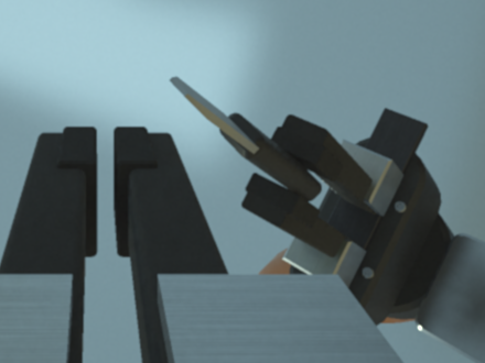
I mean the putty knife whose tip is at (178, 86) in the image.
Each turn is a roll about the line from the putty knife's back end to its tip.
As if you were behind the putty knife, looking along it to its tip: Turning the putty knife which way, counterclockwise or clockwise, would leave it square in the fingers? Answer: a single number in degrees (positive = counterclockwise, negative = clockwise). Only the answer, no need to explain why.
-18.4
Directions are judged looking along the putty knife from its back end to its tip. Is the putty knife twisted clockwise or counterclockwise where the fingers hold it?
counterclockwise
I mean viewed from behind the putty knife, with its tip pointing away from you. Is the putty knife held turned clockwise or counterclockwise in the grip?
counterclockwise
